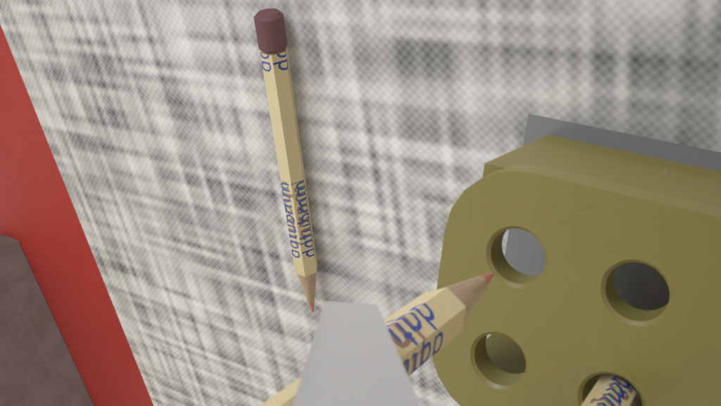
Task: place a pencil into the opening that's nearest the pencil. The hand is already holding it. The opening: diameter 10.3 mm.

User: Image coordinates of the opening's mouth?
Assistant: x=516, y=257
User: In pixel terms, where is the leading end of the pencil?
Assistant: x=491, y=274
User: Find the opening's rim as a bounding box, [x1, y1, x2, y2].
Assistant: [489, 229, 544, 284]
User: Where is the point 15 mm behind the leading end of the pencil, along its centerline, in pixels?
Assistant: x=451, y=305
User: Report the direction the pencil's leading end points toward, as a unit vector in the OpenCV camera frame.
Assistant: [0.53, -0.22, 0.82]
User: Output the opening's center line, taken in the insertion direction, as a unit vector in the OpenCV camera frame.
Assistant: [0.53, -0.22, 0.82]
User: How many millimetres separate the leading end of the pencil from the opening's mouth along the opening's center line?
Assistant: 14.1 mm
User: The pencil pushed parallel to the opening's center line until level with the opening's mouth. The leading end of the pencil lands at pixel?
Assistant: x=522, y=250
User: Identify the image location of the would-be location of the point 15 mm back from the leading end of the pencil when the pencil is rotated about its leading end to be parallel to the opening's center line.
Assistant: x=451, y=305
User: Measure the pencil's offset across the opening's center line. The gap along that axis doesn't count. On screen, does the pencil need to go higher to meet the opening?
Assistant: No
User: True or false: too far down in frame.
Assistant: False
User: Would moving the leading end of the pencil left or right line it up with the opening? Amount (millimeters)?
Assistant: left, 1.1 mm
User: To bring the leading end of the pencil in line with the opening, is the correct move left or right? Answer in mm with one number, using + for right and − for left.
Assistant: -1.1
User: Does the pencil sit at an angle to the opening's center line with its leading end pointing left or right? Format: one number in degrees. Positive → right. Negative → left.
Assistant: 0
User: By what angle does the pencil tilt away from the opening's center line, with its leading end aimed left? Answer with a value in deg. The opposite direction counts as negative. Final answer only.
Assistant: 0
